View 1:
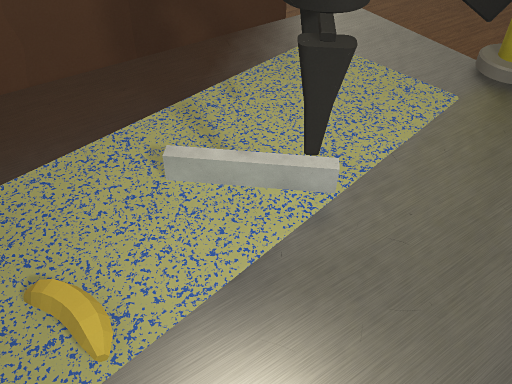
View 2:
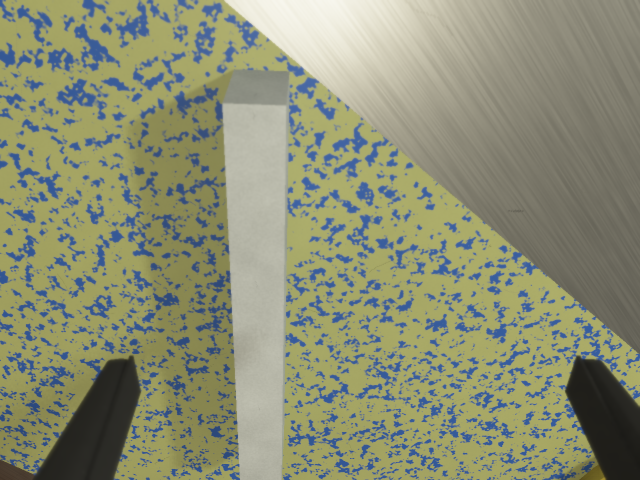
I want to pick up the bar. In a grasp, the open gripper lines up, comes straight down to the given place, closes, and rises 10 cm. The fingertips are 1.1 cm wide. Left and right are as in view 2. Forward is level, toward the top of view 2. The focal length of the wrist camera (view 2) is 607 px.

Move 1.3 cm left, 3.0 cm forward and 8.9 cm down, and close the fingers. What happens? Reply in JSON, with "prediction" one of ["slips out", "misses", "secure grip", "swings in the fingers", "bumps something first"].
{"prediction": "secure grip"}

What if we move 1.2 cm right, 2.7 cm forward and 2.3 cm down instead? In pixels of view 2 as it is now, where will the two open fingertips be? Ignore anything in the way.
(196, 216) and (614, 218)

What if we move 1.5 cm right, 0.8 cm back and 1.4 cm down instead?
(216, 353) and (601, 353)

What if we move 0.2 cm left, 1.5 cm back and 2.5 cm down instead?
(162, 348) and (518, 348)
